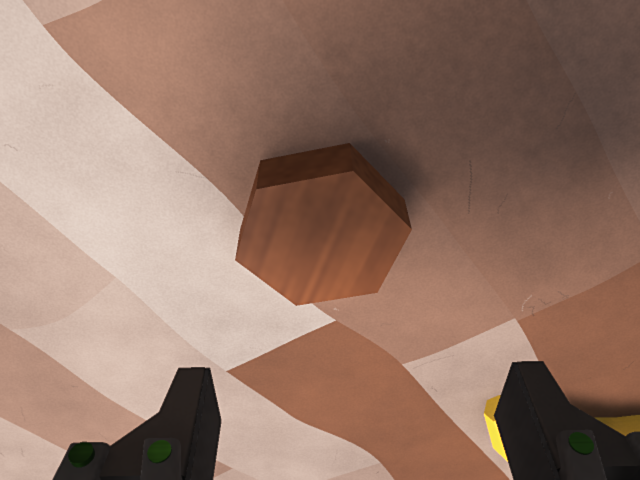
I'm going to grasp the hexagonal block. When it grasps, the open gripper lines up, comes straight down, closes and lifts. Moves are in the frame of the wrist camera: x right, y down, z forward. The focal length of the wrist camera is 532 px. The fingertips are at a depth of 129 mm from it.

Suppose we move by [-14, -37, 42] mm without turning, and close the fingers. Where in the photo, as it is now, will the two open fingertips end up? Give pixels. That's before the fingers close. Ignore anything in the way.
[199, 239] and [414, 236]

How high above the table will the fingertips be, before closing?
6 mm

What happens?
It's held firmly, and lifts cleanly.

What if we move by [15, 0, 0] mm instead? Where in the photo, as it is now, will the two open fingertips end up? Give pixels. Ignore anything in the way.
[279, 394] and [565, 389]

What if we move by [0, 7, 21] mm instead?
[231, 397] and [476, 393]
